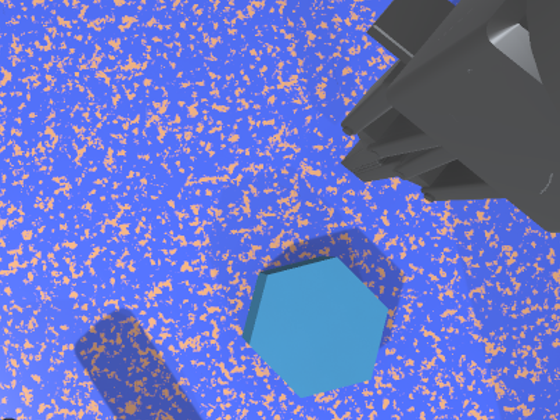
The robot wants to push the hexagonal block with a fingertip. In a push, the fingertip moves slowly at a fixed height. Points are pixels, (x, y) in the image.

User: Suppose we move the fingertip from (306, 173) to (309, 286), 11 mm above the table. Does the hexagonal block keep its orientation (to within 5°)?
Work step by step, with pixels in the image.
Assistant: In the image, it goes mostly down.
The center of mass is at (312, 323).
The push's line passes through the center of mass.
Pushing down, through the center of mass, slides it with almost no turn.
Answer: Yes
